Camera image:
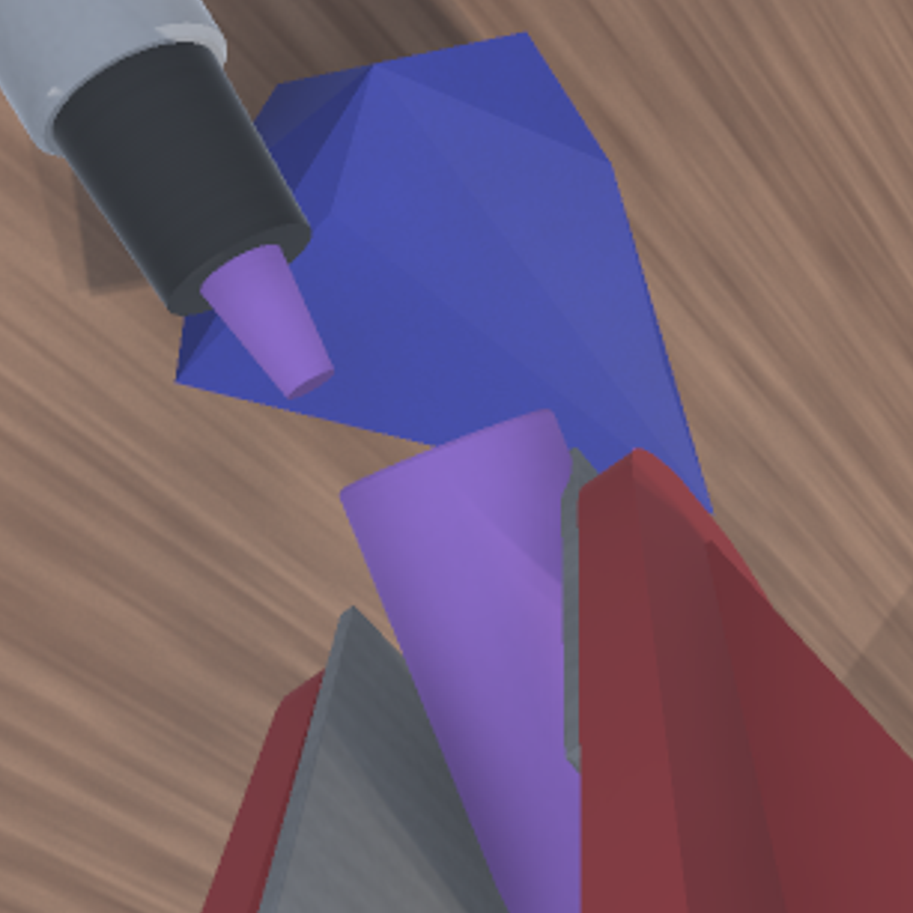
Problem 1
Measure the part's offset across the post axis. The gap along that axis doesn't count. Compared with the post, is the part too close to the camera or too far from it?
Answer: Too far
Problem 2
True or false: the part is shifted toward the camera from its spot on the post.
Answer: False
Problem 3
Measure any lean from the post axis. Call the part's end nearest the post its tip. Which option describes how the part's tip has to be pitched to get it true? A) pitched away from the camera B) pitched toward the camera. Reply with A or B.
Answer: A
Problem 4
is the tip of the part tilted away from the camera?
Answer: no
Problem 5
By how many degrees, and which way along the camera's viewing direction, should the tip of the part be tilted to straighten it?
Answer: 4° away from the camera
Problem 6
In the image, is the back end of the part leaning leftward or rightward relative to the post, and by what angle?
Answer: Leftward, 10°
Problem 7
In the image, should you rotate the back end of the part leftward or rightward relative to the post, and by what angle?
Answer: Rightward, 10°
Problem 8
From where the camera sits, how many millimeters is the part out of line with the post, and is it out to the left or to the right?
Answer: 5.6 mm, to the right
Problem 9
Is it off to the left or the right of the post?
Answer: right
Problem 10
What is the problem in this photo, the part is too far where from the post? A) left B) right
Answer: B
